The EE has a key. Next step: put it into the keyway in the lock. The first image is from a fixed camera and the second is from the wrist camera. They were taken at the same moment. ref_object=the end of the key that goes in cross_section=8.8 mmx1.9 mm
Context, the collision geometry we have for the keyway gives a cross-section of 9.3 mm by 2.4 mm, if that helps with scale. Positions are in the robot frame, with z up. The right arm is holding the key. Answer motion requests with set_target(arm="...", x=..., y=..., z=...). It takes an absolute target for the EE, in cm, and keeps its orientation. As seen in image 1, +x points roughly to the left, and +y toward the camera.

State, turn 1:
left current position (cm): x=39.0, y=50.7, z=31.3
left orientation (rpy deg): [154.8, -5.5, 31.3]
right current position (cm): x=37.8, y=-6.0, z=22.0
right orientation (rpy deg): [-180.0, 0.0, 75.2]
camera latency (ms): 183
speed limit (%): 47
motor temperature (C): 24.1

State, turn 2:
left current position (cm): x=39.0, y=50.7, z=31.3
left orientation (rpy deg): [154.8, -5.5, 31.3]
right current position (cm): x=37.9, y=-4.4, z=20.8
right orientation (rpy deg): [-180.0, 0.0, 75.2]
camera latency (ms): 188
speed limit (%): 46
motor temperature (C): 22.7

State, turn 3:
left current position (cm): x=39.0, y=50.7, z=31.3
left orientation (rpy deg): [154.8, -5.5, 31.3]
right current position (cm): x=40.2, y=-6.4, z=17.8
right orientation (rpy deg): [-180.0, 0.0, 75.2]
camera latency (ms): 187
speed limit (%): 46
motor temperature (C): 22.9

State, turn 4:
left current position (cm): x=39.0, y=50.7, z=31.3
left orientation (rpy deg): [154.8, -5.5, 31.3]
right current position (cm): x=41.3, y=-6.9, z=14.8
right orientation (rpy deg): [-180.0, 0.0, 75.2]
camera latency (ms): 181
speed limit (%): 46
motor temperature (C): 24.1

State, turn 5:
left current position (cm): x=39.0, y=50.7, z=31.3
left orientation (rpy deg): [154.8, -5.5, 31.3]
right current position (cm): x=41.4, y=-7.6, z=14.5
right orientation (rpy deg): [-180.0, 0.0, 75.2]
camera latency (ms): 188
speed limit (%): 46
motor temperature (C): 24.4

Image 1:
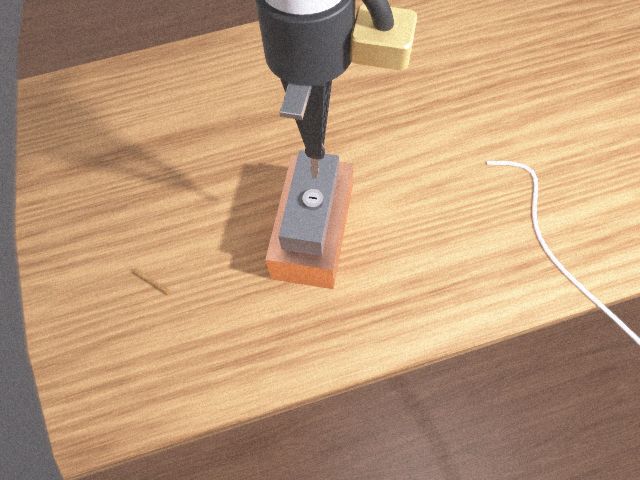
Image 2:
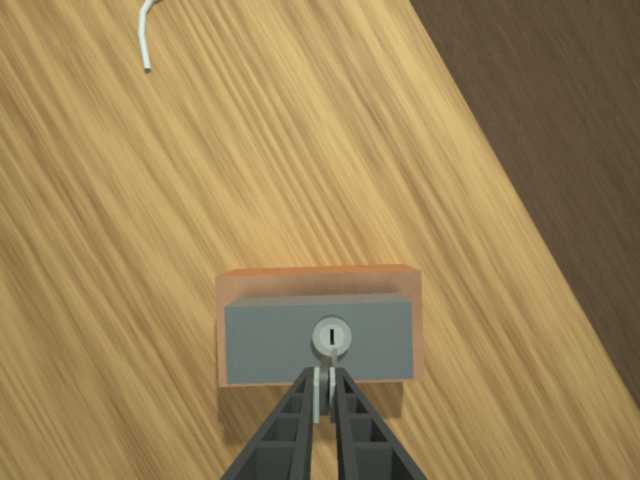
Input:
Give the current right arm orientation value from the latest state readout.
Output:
[-180.0, 0.0, 75.2]
